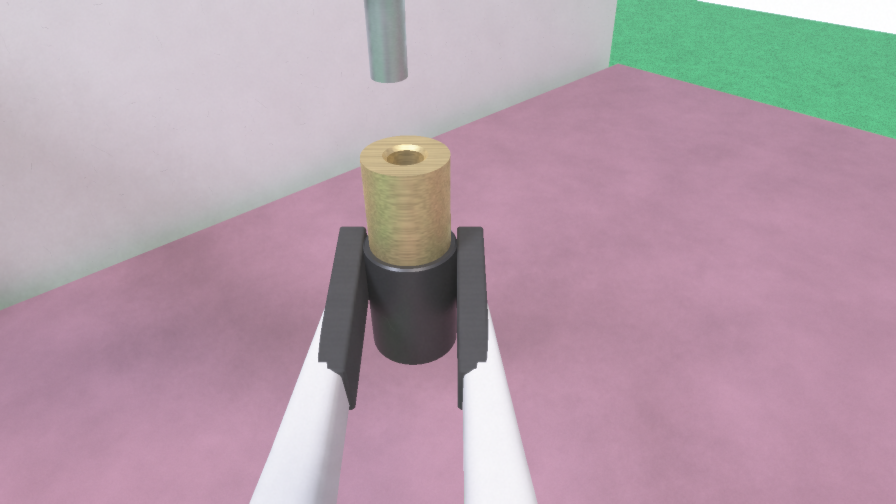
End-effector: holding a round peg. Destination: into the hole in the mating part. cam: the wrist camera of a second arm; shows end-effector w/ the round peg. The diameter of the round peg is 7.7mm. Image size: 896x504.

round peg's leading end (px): (389, 75)
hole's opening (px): (405, 154)
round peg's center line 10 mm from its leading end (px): (385, 25)
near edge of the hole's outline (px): (406, 163)
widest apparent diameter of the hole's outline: 38 px
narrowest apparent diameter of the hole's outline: 17 px
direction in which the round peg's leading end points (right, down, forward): [0.00, 0.78, 0.62]
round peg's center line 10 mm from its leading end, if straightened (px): (385, 24)
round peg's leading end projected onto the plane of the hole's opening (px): (393, 141)
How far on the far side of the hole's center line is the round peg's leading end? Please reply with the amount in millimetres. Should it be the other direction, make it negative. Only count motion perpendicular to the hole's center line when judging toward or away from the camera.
6.5
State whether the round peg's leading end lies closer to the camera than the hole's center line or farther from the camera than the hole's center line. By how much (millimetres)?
farther, 6.5 mm
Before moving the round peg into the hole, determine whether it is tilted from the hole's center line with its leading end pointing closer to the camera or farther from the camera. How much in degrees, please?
farther, 2 degrees
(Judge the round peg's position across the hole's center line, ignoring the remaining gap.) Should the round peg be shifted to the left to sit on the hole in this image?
No
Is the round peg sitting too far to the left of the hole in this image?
Yes
